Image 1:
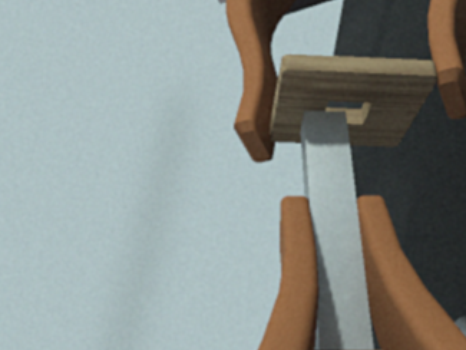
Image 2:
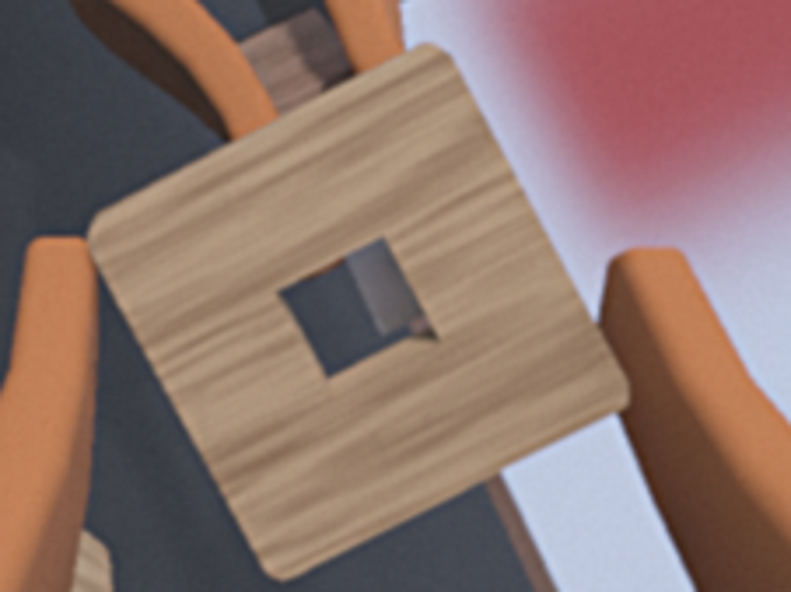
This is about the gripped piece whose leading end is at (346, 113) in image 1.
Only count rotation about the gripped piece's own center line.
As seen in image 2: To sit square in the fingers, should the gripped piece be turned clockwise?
yes
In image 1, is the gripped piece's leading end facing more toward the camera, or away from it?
toward
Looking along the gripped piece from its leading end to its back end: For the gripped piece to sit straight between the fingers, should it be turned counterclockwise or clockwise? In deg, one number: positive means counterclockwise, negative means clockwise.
29
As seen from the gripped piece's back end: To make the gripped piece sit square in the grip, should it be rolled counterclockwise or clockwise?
clockwise
